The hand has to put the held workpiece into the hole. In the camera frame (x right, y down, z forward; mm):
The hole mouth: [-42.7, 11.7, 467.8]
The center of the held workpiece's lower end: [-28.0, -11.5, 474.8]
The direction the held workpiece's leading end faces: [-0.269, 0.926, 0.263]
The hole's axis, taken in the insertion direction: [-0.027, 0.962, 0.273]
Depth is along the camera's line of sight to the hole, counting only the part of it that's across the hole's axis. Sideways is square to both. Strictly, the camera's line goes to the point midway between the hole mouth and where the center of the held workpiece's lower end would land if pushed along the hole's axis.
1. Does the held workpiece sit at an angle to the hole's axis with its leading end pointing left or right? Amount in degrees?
14° left

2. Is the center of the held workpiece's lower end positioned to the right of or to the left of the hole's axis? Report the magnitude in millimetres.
15.0 mm right

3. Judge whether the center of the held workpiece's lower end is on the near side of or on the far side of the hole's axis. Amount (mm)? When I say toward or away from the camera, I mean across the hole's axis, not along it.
12.1 mm to the far side

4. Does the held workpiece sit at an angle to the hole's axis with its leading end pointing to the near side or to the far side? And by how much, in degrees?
1° to the far side
